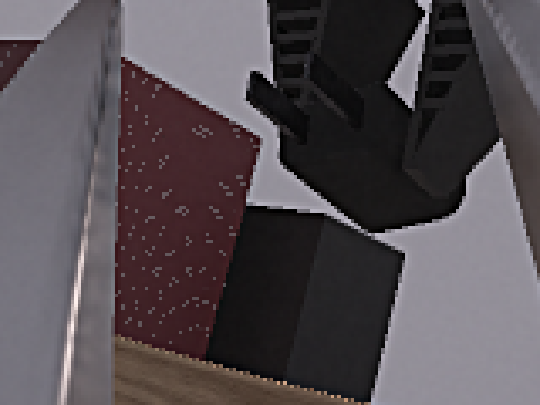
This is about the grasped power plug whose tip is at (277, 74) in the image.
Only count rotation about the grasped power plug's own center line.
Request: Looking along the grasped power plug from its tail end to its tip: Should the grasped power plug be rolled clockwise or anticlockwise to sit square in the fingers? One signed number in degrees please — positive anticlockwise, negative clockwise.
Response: 16.2
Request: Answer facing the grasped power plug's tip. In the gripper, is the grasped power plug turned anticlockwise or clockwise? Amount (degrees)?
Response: 16.2 degrees anticlockwise
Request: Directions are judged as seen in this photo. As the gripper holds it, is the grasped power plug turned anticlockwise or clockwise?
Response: anticlockwise
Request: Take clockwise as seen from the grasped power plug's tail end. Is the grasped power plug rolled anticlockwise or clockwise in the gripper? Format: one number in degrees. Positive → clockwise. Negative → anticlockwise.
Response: 16.2
